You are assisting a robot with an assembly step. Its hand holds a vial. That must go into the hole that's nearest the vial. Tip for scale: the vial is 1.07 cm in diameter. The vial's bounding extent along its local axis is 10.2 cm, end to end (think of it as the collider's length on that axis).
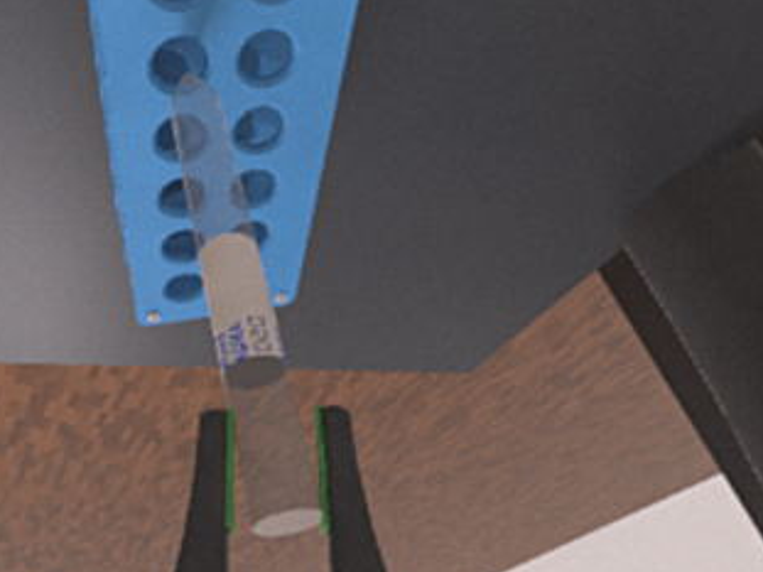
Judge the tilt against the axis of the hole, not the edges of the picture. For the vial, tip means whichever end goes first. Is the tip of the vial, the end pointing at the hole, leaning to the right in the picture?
Yes
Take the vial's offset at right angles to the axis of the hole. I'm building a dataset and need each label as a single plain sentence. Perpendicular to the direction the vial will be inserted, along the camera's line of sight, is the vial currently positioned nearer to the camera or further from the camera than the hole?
It is positioned further from the camera.
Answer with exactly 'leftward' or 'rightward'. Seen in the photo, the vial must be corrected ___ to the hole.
leftward
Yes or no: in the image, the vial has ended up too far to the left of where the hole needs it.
No
